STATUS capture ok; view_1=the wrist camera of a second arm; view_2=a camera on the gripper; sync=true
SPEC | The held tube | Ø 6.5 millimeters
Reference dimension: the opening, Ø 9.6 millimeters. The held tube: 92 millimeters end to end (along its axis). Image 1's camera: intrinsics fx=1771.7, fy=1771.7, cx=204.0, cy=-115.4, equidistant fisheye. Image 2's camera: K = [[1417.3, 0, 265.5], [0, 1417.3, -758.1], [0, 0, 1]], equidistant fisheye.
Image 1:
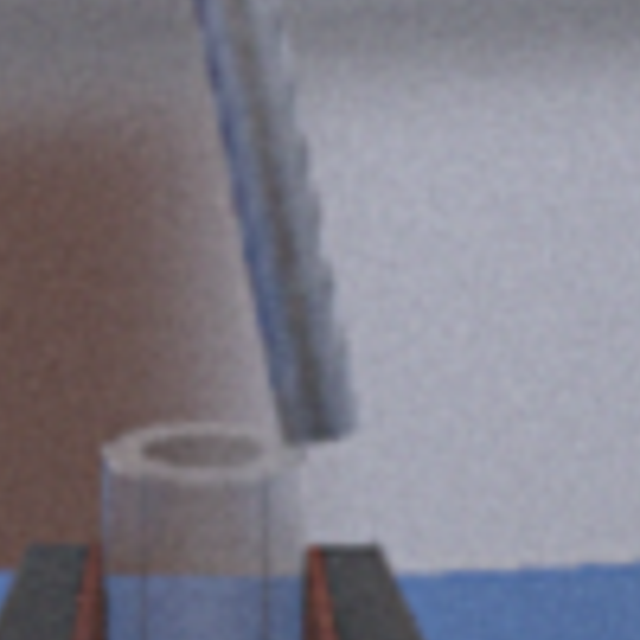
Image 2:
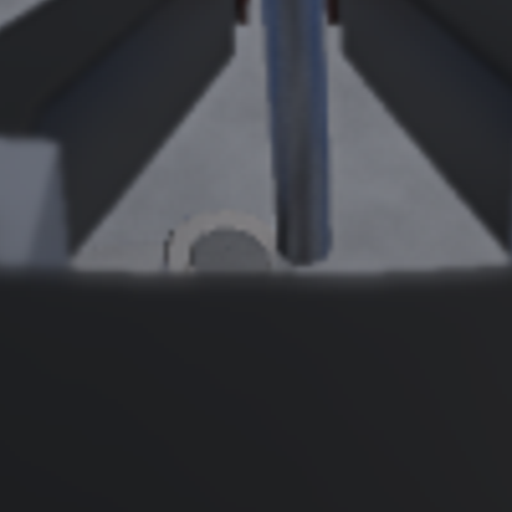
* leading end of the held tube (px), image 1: [322, 434]
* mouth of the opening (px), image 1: [204, 449]
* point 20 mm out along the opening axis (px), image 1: [204, 193]
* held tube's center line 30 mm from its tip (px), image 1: [246, 54]
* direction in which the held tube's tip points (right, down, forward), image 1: [0.19, 0.97, -0.11]
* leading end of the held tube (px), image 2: [304, 245]
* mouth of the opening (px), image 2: [230, 258]
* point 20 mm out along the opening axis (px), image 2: [256, 166]
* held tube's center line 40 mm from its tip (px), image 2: [293, 24]
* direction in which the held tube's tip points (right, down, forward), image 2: [0.04, 0.97, 0.22]
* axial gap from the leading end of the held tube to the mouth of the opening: 0.8 mm
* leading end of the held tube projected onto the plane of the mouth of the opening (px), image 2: [303, 249]
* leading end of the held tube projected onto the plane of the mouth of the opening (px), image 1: [322, 444]
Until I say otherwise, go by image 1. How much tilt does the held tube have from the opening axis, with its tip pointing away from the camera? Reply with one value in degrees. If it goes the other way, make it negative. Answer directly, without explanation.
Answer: -4.3
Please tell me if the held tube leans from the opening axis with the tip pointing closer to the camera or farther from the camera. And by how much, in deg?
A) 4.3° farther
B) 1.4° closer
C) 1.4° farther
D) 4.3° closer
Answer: D
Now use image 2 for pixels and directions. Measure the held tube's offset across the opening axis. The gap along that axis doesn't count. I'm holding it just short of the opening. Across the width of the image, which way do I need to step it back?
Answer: To the left.
